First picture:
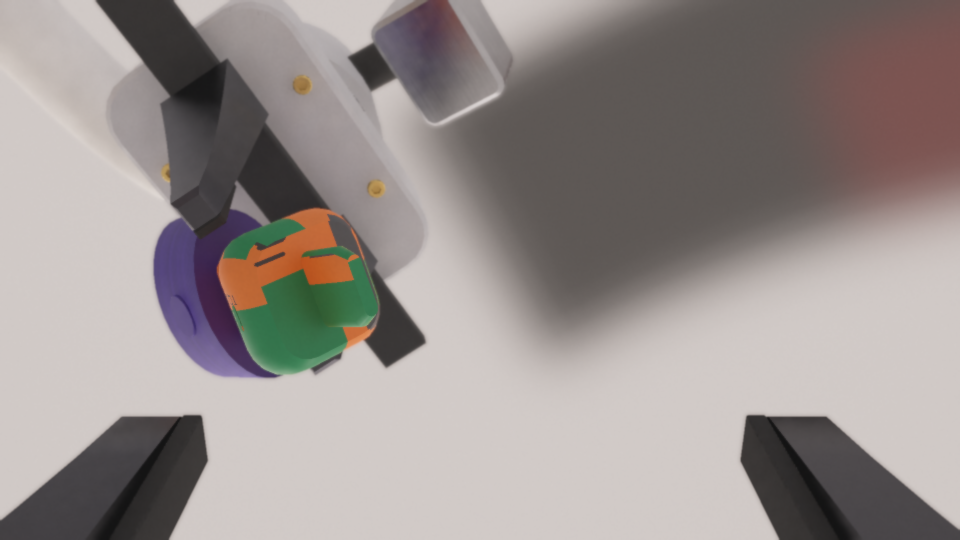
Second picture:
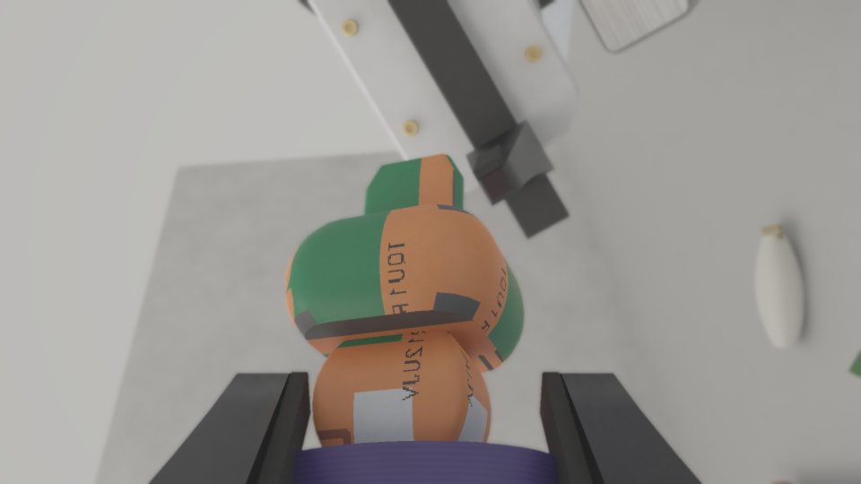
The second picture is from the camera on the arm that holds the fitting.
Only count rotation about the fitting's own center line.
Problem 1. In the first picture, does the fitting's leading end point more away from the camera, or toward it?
toward
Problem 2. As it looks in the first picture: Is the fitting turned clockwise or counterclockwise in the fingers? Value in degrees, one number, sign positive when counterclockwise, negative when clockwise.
-20
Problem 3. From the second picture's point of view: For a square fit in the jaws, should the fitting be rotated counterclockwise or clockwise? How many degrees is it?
clockwise, 20°
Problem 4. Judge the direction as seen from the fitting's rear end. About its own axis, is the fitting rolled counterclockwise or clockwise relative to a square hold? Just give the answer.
counterclockwise
